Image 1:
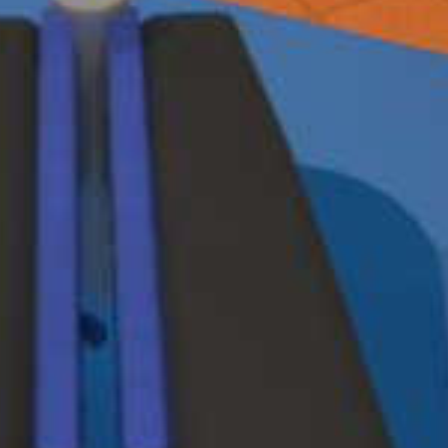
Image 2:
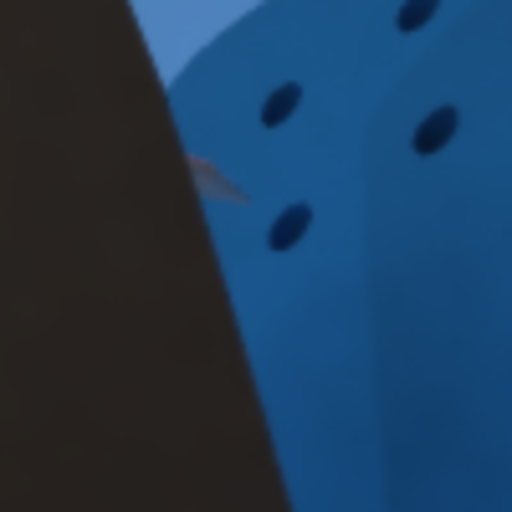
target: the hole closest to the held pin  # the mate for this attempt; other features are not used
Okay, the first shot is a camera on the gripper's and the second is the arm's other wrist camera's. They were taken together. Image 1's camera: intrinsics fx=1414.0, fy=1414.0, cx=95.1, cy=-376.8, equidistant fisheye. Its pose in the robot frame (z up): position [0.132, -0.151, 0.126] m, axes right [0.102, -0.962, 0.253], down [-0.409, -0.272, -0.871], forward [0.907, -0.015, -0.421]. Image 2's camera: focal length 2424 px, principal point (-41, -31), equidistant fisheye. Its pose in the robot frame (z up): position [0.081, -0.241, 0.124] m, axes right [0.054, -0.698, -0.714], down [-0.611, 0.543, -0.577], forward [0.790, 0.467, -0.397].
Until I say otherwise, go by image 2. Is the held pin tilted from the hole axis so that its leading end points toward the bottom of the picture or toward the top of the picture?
up

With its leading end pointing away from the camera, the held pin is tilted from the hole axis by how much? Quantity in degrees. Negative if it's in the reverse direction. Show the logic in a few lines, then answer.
If it were straight, the held pin would be seen about 58° from end-on
It's seen about 67° from end-on
Its back end leans 67 - 58 = 9° further from the camera, so its leading end points nearer to the camera
Final answer: -9
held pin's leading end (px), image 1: (97, 309)
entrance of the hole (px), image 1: (84, 331)
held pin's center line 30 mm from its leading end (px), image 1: (90, 39)
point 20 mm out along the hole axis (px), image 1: (150, 184)
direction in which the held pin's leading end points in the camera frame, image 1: [0.02, 0.91, 0.40]
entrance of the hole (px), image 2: (289, 226)
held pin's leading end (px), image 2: (248, 200)
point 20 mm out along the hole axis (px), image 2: (95, 69)
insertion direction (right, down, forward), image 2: [0.71, 0.58, 0.40]
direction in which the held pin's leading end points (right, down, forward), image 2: [0.88, 0.41, 0.25]
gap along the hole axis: 4.6 mm
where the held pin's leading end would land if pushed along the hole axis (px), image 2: (290, 235)
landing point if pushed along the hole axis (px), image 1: (83, 340)

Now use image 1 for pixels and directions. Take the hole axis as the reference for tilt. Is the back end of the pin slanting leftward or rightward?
It slants leftward.

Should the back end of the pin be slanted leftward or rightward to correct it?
It should be slanted rightward.
